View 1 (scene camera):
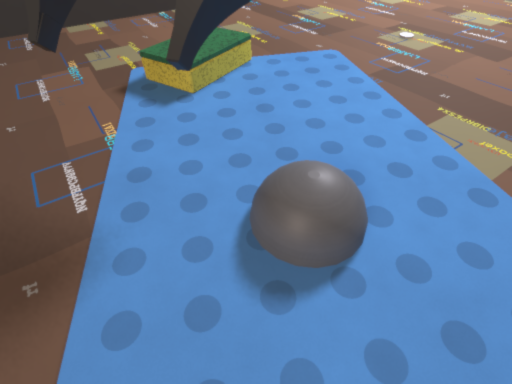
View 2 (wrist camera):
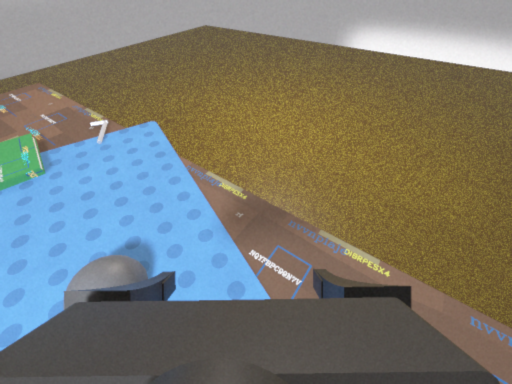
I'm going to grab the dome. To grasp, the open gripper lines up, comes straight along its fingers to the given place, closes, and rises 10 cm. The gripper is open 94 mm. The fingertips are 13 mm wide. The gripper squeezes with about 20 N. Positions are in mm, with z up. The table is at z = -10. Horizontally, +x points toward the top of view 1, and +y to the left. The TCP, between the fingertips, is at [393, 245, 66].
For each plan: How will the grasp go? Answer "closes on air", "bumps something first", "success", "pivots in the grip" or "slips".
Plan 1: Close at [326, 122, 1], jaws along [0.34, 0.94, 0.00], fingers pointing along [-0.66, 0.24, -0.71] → success
